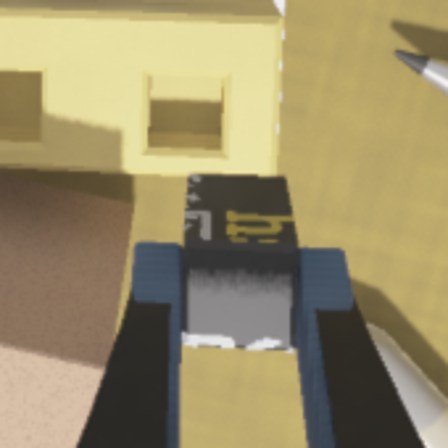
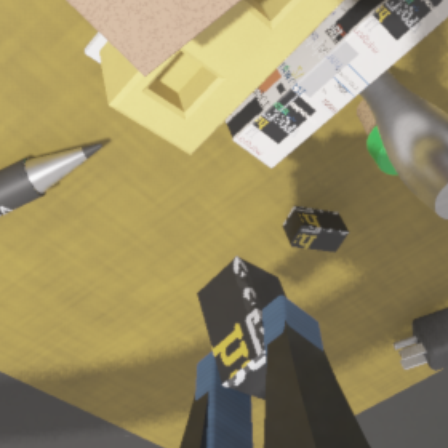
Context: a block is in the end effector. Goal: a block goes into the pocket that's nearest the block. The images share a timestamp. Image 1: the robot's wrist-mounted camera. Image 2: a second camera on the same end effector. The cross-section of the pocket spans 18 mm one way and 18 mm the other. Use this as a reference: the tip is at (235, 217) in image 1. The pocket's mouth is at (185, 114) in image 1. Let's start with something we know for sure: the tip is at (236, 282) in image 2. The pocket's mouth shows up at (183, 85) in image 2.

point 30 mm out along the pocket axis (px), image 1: (185, 150)
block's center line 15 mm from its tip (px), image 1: (237, 255)
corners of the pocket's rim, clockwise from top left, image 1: (149, 76), (224, 79), (222, 152), (147, 149)
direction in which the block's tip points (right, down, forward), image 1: [0.12, -0.16, 0.98]
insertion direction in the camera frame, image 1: [0.09, -0.14, 0.99]
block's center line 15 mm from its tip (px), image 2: (252, 328)
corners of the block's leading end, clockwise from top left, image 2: (201, 289), (236, 256), (272, 275), (237, 306)
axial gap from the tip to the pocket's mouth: 82.7 mm
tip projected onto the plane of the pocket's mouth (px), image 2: (178, 107)
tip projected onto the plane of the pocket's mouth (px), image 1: (220, 96)
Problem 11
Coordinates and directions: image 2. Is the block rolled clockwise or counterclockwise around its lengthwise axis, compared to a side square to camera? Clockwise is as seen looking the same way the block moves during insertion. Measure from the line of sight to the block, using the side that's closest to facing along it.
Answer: counterclockwise
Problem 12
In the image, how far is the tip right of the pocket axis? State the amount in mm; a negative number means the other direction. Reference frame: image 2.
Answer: -4.4
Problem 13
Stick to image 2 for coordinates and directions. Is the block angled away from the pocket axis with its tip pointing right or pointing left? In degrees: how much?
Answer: 1 degree left
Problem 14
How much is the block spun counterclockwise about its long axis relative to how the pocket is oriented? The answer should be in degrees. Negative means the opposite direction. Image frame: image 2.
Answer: 1
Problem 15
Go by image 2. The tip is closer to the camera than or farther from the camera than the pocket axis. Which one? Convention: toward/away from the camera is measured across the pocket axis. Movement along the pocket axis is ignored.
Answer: farther
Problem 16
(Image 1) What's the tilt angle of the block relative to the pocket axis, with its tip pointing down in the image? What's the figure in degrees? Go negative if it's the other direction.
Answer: -1
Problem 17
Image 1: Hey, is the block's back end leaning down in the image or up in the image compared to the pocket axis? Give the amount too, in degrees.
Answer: 1 degree down
